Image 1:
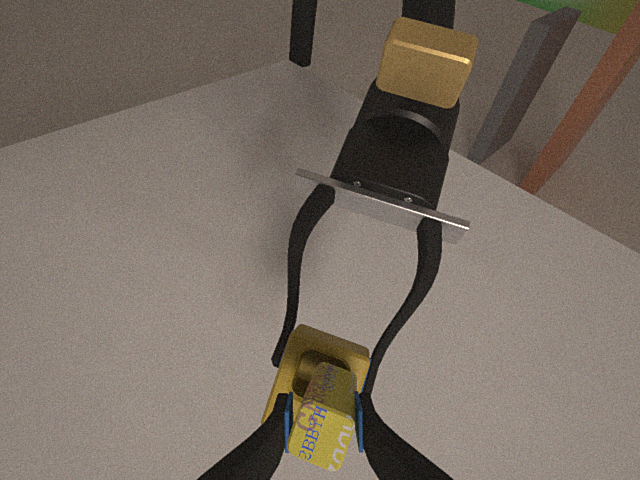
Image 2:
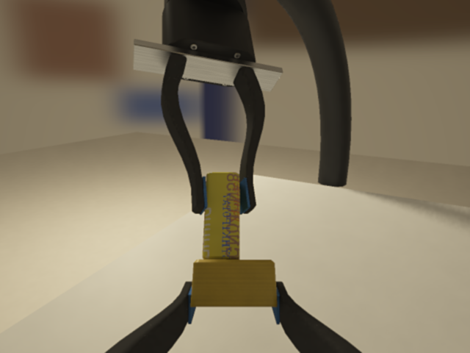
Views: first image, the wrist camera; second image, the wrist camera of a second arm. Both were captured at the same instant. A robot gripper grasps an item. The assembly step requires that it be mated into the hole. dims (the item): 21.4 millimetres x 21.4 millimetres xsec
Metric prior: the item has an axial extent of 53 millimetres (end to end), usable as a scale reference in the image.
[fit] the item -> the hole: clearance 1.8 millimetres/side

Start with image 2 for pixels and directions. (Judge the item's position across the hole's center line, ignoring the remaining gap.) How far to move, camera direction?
0.8 mm toward the camera.

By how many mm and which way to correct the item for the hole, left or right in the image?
7.7 mm right

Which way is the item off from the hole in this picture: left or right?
left

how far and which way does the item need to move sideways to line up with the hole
7.7 mm right
